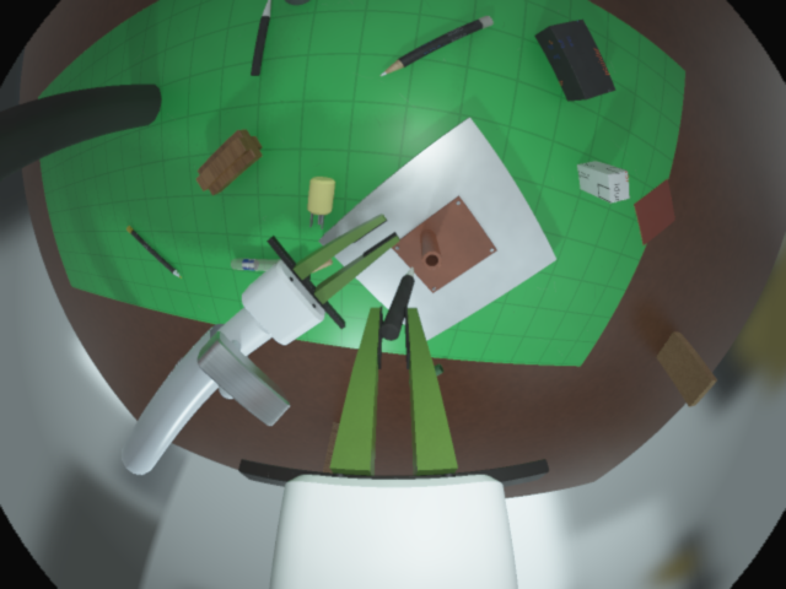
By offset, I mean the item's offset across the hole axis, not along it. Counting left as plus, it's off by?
17.7 mm
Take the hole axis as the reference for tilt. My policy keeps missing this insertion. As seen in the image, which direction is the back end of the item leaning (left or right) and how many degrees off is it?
Left, 6 degrees
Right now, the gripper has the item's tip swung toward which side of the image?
Right
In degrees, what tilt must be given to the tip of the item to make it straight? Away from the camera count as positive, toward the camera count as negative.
-8°
